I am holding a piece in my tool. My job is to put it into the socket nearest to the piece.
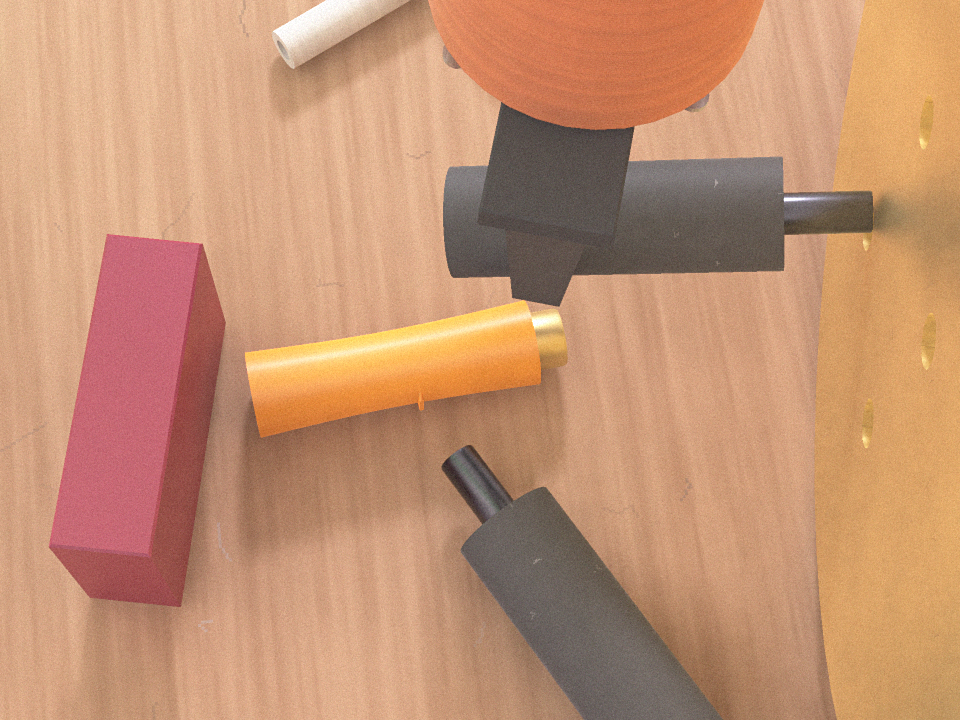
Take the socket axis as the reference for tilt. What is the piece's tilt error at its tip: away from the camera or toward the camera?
The tip is off by 8.3° toward the camera.
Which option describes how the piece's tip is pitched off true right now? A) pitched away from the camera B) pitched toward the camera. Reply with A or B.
B
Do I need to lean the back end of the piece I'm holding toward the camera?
Yes.
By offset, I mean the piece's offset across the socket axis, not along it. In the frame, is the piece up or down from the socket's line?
It's up from the line in the frame.
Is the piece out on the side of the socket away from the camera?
No
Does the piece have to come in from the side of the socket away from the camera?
No
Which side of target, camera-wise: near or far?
Near.
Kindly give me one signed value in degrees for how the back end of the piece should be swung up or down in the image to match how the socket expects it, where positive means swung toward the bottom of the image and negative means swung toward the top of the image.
-6.2°
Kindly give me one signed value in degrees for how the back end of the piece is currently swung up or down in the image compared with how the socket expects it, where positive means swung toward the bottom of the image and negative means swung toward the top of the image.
+6.2°
